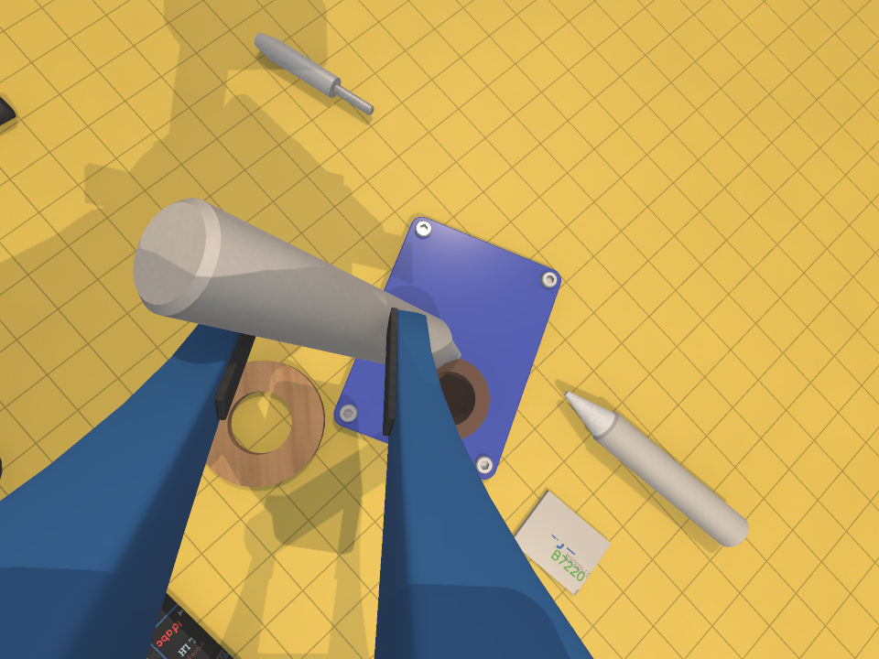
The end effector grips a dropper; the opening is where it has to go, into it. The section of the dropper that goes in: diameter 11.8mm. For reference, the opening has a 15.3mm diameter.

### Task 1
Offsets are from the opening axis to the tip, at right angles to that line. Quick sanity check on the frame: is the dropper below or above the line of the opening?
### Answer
Above
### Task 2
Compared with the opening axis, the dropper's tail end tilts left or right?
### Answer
left
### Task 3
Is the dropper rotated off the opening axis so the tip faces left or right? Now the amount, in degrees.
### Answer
right, 30 deg
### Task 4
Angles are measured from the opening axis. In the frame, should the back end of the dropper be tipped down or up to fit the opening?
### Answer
down
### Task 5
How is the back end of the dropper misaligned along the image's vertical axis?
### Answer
Tilted up
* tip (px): (456, 354)
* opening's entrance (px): (448, 398)
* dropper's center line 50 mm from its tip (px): (354, 318)
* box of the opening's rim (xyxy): [421, 371, 475, 426]
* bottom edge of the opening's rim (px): (448, 426)
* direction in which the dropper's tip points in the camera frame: [0.41, 0.18, 0.89]
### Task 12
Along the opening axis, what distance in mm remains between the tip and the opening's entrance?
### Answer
Hard to tell from nearly end-on: about 0 to 5 mm. A side view would help.
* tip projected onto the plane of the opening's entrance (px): (456, 355)
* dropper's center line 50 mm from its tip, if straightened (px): (497, 334)
